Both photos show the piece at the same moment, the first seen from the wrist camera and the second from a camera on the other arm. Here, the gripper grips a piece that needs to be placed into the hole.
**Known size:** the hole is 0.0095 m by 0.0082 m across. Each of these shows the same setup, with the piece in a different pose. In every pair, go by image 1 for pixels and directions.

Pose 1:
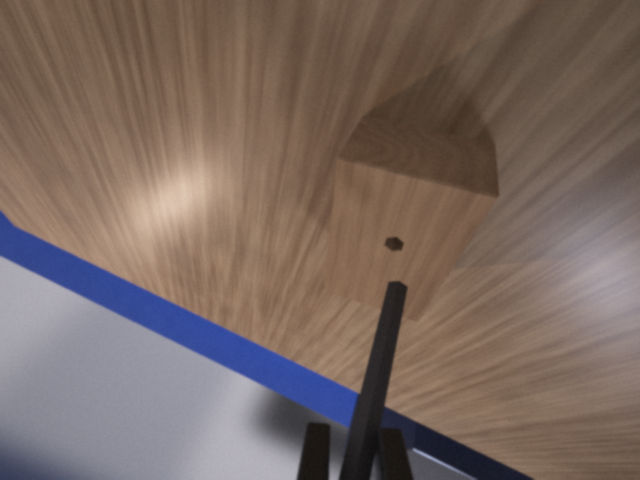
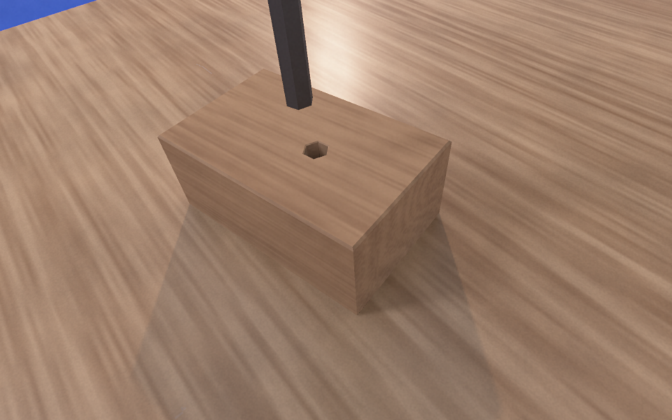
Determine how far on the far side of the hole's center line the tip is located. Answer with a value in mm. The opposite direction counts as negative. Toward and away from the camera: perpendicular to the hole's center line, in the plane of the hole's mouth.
-1
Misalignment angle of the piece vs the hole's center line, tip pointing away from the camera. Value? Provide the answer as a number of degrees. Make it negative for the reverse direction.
0.0
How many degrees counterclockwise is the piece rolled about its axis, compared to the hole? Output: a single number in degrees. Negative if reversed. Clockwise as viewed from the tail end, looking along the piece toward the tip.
5.7
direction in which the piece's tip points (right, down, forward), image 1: [0.35, -0.68, 0.64]
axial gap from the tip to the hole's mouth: 24 mm

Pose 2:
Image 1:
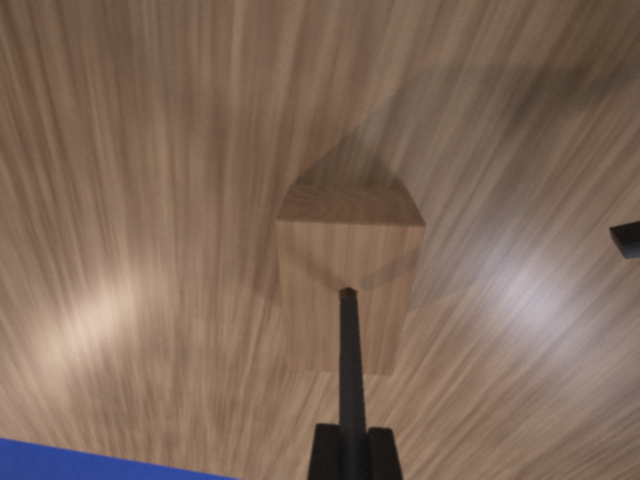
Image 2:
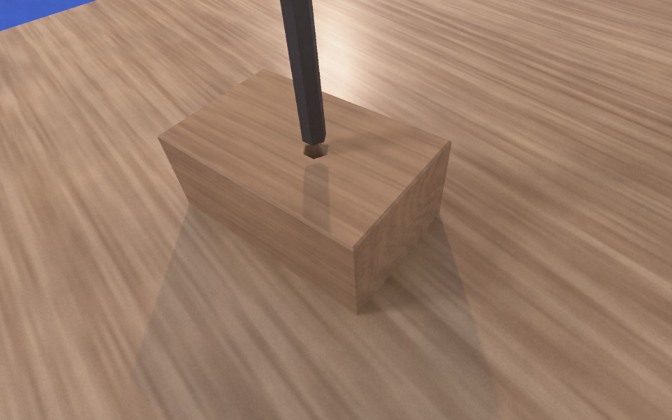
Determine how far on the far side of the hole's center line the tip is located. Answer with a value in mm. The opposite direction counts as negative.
0
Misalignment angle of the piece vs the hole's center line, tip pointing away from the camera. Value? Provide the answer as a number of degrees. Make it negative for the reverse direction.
0.0
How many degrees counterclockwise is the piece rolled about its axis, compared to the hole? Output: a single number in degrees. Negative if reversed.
0.0
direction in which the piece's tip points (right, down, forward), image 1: [0.06, -0.51, 0.86]
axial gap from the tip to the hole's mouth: 5 mm

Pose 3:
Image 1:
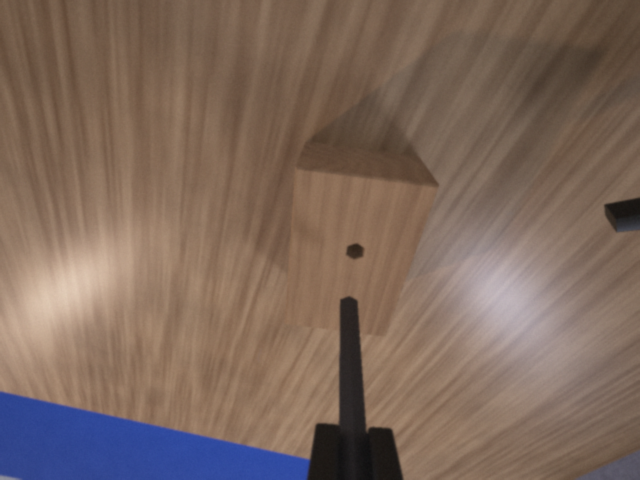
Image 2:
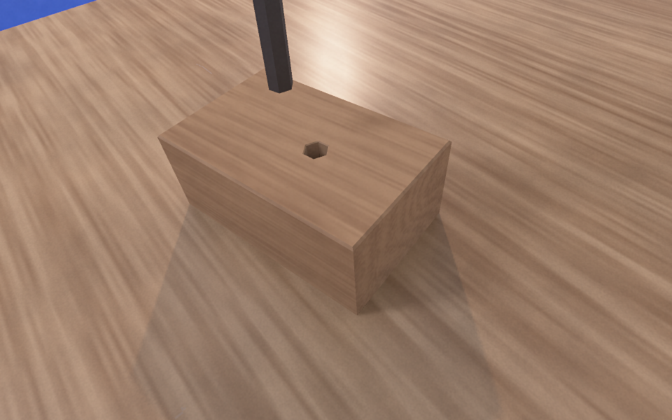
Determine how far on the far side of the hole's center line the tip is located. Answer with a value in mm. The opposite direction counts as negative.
13
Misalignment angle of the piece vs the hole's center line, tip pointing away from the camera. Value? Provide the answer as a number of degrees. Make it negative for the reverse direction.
2.1
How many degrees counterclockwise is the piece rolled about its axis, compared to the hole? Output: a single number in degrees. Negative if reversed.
5.7
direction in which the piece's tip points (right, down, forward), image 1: [0.06, -0.51, 0.86]
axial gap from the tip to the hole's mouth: 21 mm

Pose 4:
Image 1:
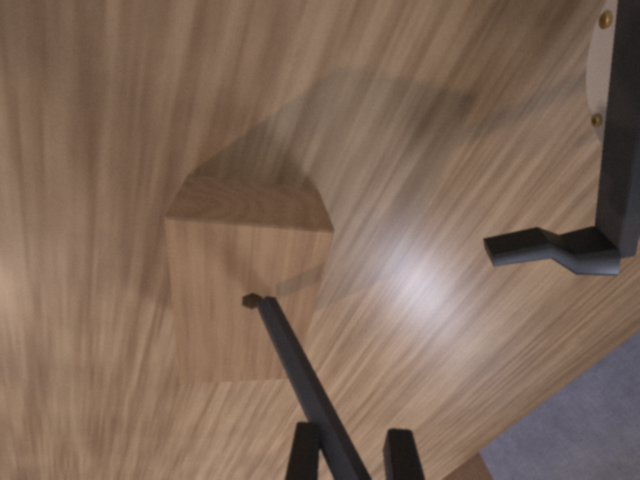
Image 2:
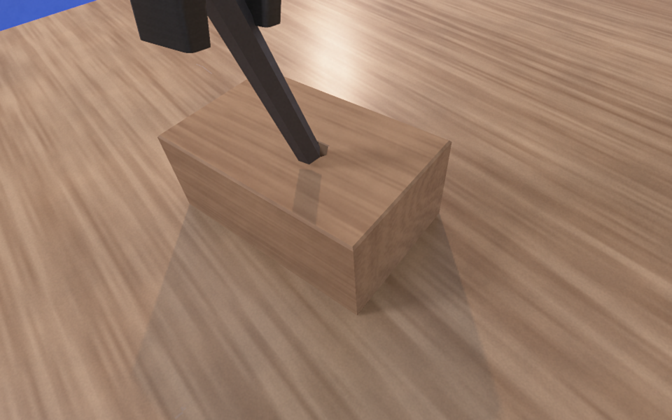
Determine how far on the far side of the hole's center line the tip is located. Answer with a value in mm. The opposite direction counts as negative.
-2
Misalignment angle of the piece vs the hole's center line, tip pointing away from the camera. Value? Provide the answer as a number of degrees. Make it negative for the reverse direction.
-1.7
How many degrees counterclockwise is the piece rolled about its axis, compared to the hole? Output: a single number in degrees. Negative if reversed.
6.8
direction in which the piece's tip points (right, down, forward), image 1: [-0.47, -0.54, 0.70]
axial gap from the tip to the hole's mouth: 3 mm

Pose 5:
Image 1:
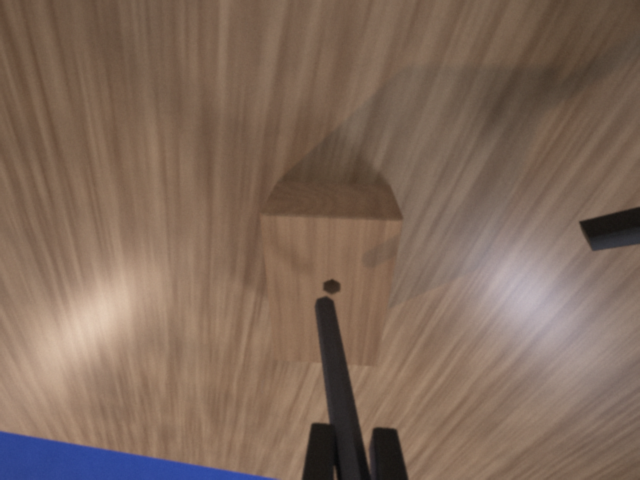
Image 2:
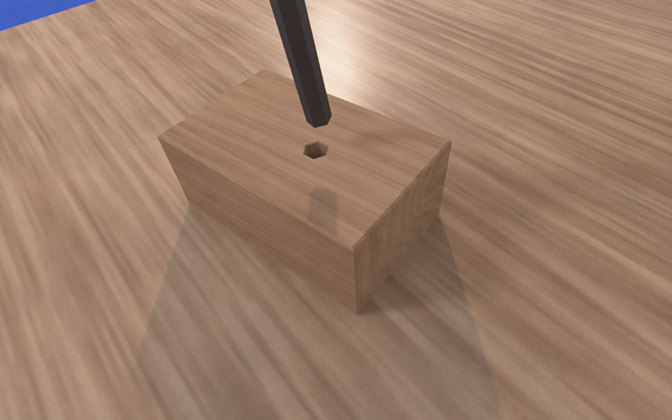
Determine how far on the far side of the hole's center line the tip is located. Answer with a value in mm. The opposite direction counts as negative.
0
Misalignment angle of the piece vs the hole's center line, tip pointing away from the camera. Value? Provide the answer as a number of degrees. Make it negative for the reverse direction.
0.4
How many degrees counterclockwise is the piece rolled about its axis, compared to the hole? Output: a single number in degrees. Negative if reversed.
-13.6
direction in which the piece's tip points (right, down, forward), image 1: [-0.11, -0.51, 0.85]
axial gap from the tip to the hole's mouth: 12 mm

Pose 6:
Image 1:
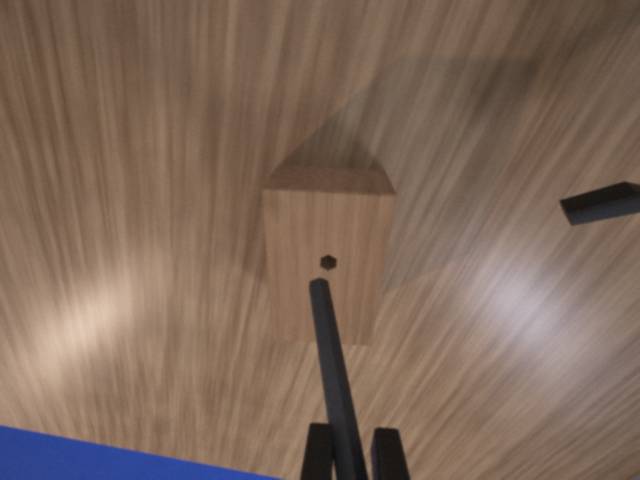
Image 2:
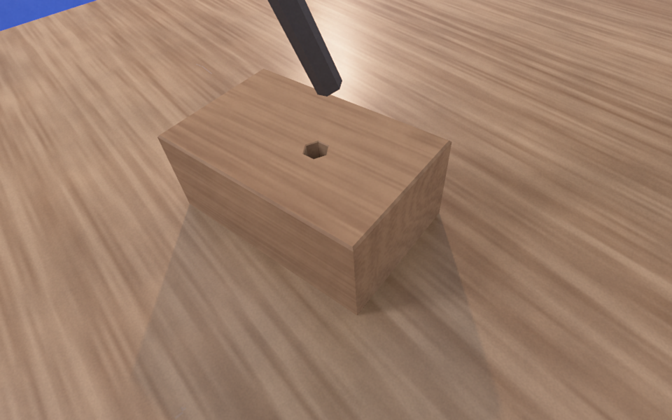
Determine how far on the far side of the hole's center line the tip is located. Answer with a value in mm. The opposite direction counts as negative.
-6
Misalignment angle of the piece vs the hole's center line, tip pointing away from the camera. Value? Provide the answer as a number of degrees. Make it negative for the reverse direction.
-14.8
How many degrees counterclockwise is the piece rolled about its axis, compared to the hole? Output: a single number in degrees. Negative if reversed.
-4.1
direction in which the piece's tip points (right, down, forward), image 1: [-0.14, -0.69, 0.71]
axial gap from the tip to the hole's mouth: 25 mm
